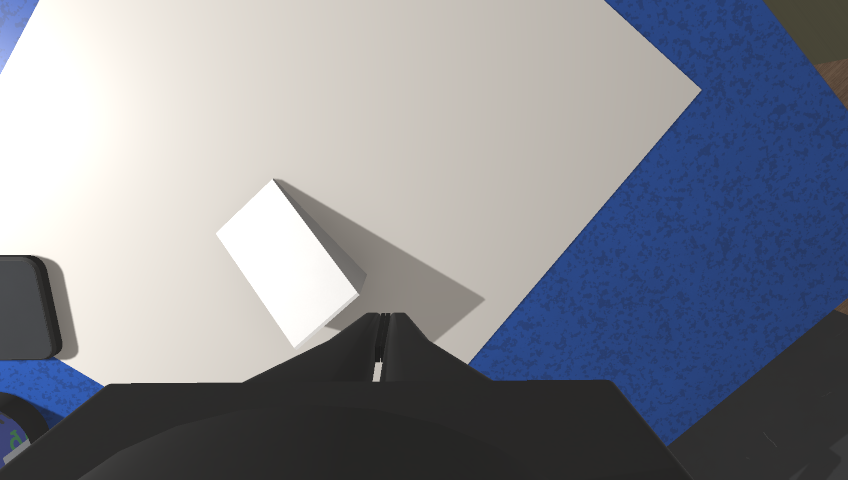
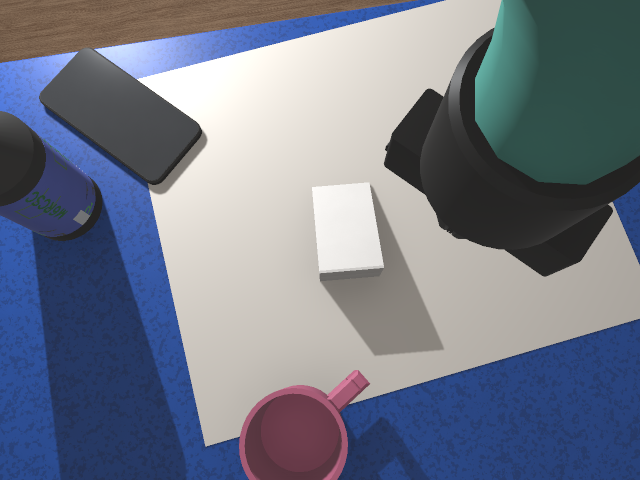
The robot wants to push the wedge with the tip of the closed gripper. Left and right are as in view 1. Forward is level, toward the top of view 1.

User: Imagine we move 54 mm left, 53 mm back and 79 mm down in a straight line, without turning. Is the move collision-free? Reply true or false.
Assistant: true
